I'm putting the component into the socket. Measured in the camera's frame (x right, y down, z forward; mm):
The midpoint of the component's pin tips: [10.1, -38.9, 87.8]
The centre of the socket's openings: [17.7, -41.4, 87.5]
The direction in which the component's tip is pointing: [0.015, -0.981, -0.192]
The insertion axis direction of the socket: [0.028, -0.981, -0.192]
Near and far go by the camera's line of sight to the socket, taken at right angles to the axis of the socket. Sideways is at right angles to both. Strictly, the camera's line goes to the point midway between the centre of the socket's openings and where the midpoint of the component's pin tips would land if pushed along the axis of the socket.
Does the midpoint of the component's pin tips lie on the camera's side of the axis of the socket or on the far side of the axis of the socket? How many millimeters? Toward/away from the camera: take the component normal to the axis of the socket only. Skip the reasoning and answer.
Camera's side, 1.3 mm

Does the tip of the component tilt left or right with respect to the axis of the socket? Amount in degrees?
Left, 1 degree

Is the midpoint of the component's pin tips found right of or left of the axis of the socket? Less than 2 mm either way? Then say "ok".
Left
